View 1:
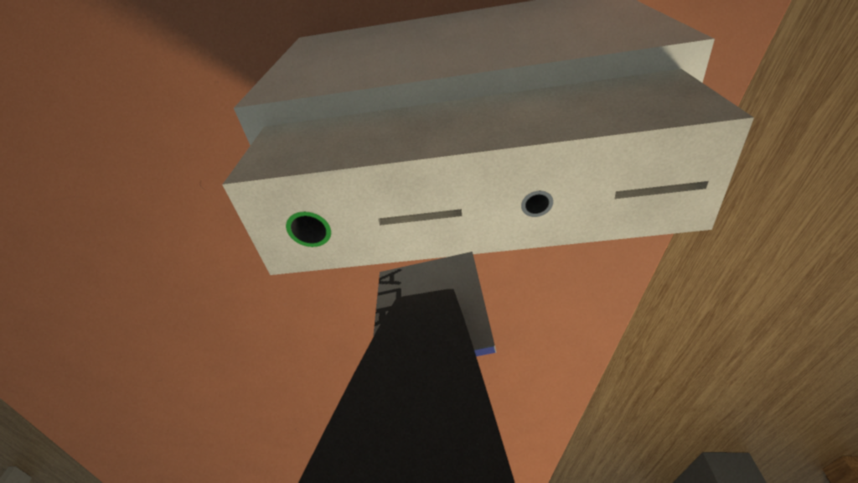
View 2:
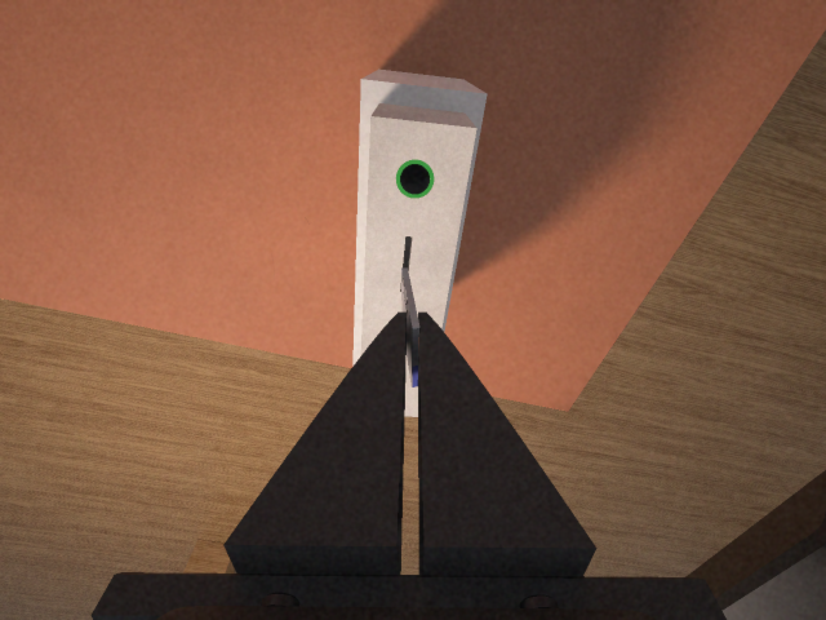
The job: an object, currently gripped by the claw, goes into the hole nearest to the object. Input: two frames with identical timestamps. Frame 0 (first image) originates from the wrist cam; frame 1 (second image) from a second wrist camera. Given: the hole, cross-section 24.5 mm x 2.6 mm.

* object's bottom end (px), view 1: (426,264)
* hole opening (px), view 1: (419,217)
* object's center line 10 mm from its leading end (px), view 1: (428,289)
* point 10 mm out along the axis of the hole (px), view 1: (419,238)
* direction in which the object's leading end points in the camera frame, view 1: [-0.04, -0.53, 0.85]
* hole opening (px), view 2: (406,265)
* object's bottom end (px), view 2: (404,296)
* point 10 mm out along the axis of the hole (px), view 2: (405,277)
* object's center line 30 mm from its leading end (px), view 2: (414,354)
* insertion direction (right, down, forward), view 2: [0.00, -0.54, 0.84]
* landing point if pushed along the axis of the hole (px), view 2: (405,270)
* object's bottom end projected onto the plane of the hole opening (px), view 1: (426,216)
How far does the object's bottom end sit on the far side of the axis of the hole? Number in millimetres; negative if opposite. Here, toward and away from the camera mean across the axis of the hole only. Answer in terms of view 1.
0
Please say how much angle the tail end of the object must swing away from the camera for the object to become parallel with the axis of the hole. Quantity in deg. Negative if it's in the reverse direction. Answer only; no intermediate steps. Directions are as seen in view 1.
+7.8
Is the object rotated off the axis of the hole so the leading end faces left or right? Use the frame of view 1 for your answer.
left
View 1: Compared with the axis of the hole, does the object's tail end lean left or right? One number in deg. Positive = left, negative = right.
-2.2
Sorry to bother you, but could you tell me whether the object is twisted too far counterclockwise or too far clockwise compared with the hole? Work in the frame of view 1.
Counterclockwise
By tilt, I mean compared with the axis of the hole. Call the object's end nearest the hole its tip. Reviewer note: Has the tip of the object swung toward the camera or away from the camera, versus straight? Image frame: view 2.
The tip has swung 3.9° toward the camera.
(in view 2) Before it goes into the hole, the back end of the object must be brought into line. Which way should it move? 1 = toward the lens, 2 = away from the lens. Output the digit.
1
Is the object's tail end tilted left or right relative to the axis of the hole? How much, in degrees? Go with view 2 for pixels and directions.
right, 7.1°
